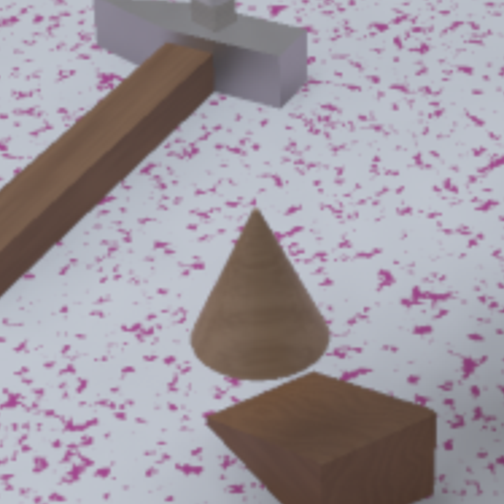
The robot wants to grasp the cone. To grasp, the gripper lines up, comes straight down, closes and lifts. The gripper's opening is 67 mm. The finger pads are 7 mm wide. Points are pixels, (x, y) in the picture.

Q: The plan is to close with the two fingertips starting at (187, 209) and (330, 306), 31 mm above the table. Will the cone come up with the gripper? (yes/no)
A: yes
